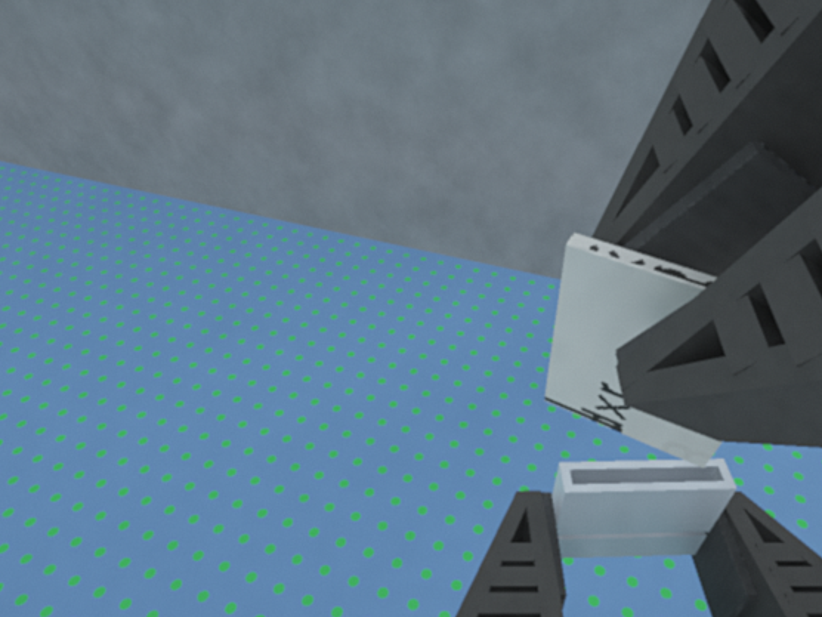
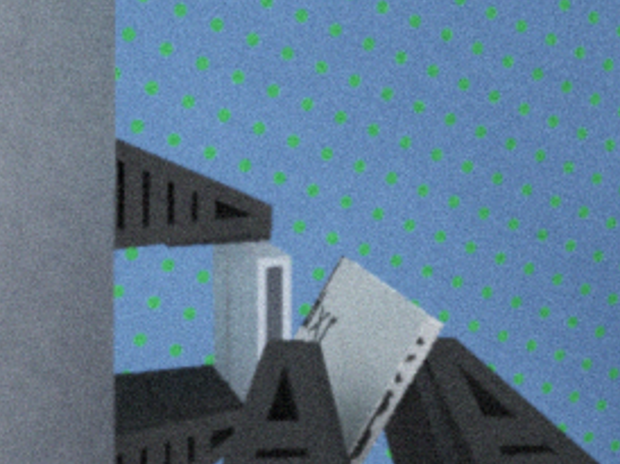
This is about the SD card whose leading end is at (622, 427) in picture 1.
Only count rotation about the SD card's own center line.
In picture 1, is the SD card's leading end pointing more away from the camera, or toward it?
away

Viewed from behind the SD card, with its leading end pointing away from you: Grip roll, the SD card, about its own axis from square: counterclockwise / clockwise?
clockwise

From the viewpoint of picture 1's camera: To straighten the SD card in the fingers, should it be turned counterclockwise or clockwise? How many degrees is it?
counterclockwise, 30°

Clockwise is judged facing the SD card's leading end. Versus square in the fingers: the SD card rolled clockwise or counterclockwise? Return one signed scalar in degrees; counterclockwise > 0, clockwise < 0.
+30

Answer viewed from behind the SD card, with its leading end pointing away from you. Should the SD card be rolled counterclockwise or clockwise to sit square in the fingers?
counterclockwise
